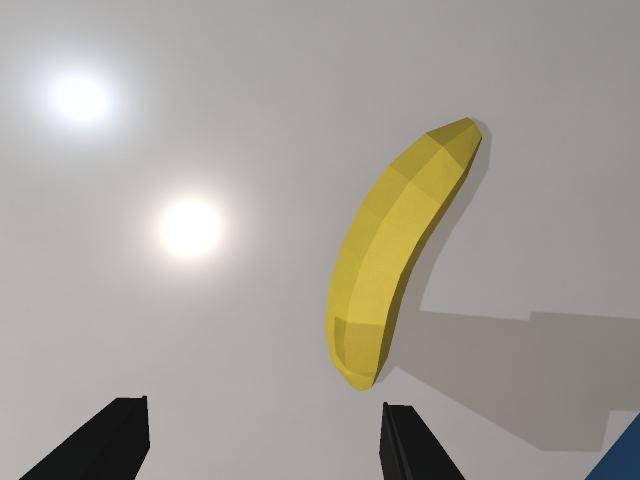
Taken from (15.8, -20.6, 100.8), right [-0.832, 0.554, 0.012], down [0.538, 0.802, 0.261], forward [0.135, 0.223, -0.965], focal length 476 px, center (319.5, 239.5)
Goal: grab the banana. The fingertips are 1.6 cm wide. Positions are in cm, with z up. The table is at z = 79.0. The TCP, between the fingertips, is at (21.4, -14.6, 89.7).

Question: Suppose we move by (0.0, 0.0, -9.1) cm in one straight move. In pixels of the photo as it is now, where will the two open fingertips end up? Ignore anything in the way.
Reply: (216, 294) and (353, 299)

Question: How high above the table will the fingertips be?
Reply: 1.7 cm

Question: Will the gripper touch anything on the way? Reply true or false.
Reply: true

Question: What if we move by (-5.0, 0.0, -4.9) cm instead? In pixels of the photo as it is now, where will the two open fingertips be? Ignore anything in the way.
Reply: (305, 265) and (480, 271)
